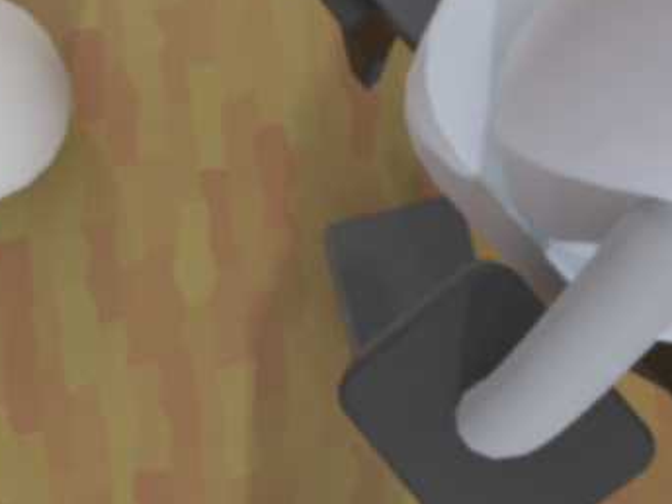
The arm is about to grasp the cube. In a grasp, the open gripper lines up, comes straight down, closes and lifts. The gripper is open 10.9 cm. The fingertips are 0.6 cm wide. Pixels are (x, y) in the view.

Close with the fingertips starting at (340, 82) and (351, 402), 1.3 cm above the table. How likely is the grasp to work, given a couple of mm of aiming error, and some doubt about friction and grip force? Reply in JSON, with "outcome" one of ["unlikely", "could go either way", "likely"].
{"outcome": "could go either way"}
